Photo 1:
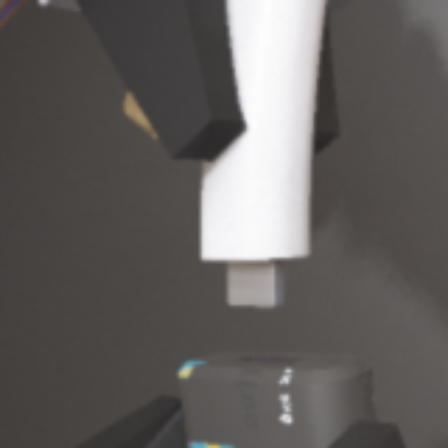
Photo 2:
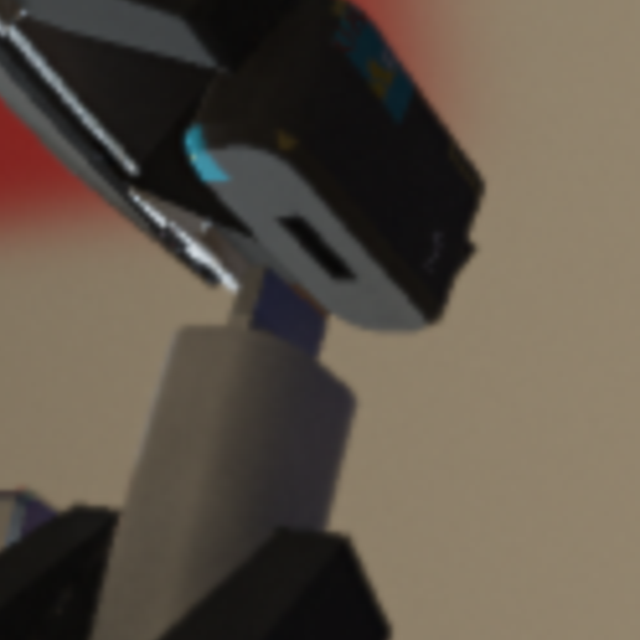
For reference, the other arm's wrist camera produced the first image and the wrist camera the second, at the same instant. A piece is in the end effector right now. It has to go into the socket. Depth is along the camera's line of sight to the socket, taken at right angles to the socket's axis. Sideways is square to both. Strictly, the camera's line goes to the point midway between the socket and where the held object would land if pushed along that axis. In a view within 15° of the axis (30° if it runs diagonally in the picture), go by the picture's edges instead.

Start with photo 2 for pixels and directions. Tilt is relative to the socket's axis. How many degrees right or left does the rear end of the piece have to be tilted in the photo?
2° left.
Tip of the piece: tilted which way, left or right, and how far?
2° to the left
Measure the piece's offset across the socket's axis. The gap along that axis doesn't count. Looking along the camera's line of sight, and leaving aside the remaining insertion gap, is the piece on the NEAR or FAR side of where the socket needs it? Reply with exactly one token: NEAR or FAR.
NEAR
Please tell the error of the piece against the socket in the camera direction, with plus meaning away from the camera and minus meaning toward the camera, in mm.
-5.7 mm
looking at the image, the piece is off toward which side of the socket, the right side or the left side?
the left side
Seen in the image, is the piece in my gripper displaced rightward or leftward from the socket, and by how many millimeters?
Leftward, 1.2 mm
